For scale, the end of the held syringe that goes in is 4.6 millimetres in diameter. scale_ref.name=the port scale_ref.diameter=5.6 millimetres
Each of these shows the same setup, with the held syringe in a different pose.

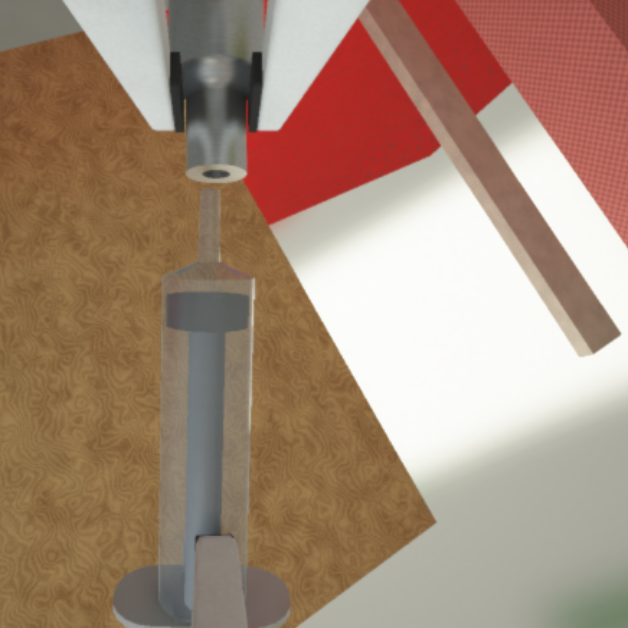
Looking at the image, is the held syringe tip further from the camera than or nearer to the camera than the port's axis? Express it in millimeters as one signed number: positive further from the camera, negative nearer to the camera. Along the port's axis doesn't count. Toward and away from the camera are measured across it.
-0.2

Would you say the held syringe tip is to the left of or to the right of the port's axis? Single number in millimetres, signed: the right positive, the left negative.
-1.2

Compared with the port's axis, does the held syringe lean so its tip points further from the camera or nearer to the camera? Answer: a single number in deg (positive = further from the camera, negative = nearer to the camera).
-11

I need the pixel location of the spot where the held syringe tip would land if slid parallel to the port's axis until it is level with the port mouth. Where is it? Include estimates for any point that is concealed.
(210, 173)

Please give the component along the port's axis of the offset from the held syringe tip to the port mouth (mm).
3.3 mm

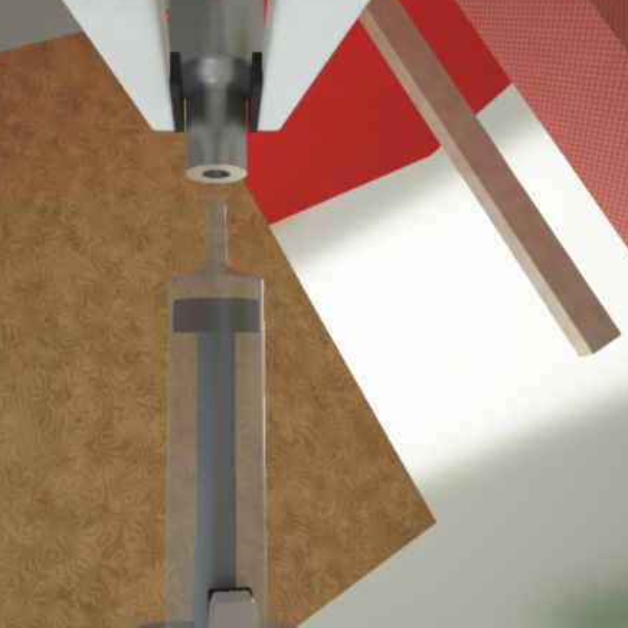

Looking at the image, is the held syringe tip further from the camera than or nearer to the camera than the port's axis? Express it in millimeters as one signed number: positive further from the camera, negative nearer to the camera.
0.0

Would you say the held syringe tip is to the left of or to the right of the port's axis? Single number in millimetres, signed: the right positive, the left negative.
0.0

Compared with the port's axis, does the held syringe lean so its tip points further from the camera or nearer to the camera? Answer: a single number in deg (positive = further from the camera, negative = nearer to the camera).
0

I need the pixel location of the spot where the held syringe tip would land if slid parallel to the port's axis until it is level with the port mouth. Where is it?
(216, 174)

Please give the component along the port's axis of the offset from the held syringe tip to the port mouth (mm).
4.3 mm

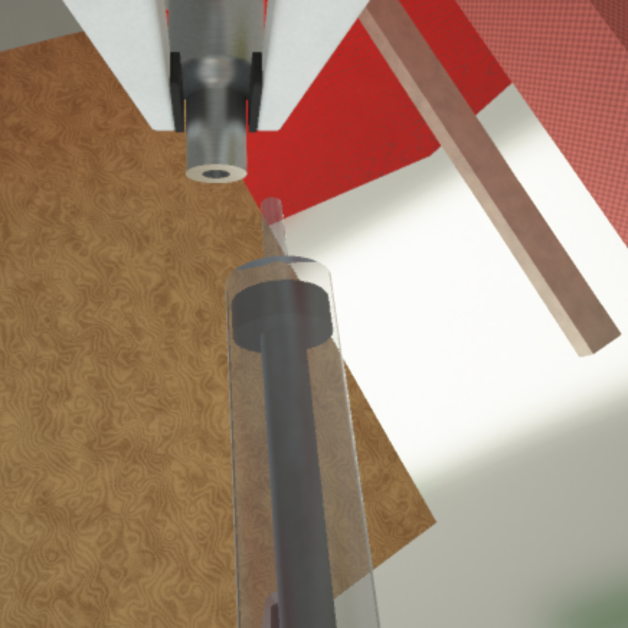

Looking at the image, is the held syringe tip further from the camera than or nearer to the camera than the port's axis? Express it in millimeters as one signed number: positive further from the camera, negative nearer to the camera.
-4.4

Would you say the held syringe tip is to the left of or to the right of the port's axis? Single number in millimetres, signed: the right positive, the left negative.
10.6

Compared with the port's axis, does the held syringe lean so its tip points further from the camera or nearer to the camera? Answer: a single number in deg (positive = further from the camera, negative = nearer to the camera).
22

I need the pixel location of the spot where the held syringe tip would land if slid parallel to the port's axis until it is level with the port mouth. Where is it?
(270, 166)

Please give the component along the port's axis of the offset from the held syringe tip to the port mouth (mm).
7.2 mm
